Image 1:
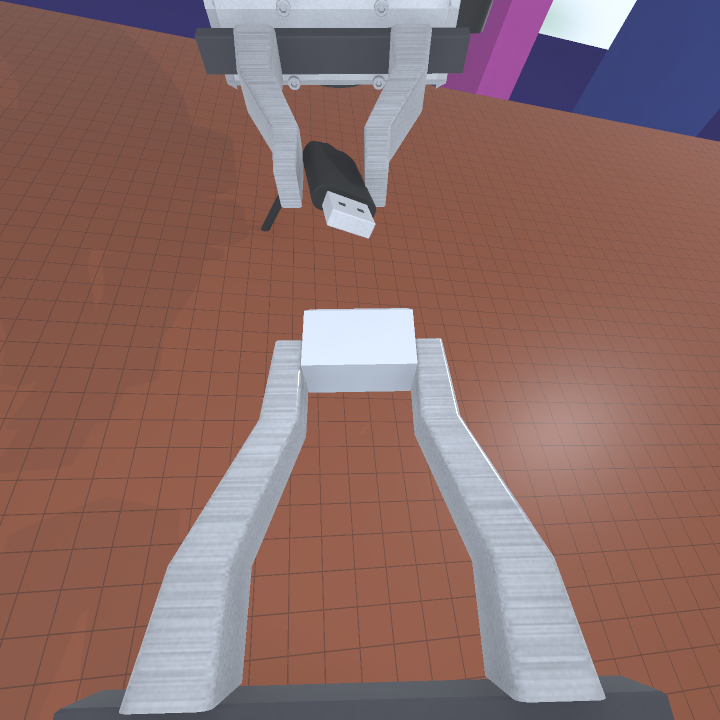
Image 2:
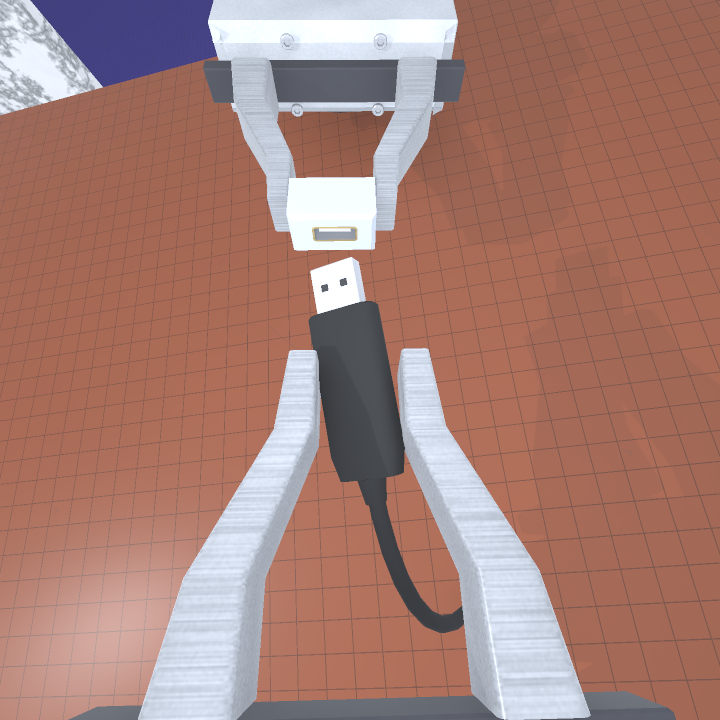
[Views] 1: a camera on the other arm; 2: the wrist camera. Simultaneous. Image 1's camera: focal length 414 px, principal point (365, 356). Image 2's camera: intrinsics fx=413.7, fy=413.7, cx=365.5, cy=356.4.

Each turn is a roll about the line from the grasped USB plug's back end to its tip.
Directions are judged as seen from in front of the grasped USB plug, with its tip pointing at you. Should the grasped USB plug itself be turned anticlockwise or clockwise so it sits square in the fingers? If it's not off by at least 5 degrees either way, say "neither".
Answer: anticlockwise
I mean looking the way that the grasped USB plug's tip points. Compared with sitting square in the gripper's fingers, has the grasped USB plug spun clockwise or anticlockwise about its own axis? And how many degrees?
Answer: 23.8 degrees anticlockwise
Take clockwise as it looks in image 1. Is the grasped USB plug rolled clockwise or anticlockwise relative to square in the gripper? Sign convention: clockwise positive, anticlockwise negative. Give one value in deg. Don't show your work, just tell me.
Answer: +23.8
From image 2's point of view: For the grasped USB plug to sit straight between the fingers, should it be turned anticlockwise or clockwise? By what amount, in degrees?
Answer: 23.8 degrees clockwise
